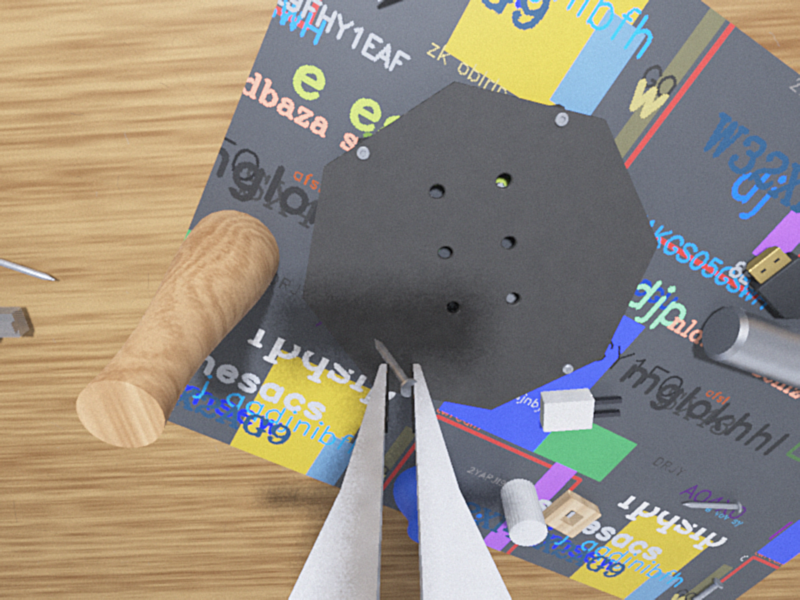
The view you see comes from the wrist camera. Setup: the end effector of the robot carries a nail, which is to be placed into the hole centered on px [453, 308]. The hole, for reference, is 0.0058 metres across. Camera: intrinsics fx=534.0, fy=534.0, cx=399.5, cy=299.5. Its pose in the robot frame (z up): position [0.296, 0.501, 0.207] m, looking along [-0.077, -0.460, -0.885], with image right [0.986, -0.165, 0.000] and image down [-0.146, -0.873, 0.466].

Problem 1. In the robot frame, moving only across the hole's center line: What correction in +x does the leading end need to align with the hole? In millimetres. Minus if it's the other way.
29.6
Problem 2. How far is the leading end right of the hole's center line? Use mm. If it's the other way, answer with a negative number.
-30.6
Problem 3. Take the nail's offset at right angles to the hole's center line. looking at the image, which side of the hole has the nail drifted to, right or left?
left
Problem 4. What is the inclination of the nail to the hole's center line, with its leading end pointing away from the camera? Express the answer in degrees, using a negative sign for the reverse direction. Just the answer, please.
-2
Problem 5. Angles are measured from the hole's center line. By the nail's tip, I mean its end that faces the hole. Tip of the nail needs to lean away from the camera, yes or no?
Yes
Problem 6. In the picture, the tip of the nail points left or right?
left
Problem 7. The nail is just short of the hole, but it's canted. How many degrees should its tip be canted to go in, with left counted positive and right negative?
-23°
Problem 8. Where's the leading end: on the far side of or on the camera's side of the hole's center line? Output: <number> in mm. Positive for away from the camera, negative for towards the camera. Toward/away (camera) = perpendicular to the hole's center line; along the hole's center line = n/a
-9.2
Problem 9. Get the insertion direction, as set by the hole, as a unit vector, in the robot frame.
[0.00, 0.00, -1.00]
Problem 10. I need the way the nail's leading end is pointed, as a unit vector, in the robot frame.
[-0.39, 0.08, -0.92]
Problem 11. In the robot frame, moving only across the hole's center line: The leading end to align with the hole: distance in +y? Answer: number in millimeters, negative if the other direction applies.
-12.2
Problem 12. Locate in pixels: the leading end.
[375, 339]
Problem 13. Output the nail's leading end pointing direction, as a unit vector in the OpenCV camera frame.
[-0.39, -0.44, 0.81]
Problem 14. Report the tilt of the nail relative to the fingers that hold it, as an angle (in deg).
23 deg
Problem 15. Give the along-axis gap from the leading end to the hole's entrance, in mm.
36.2 mm
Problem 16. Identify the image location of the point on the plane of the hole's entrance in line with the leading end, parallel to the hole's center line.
[378, 292]
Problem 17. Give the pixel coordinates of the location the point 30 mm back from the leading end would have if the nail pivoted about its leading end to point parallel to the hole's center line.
[371, 391]
